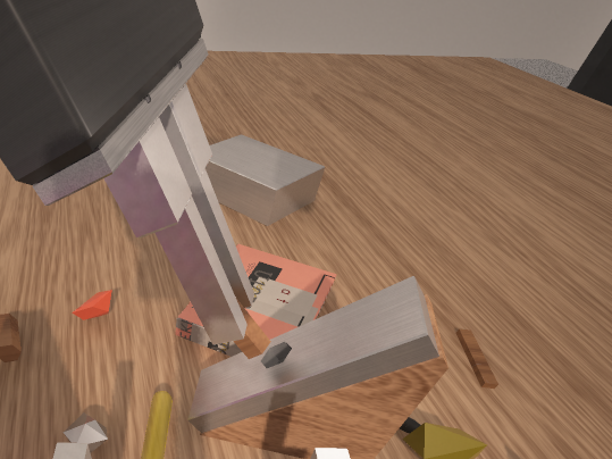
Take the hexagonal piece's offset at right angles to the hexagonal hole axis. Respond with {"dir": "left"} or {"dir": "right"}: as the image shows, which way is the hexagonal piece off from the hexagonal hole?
{"dir": "left"}

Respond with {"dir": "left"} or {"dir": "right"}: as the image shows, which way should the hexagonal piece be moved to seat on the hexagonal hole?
{"dir": "right"}
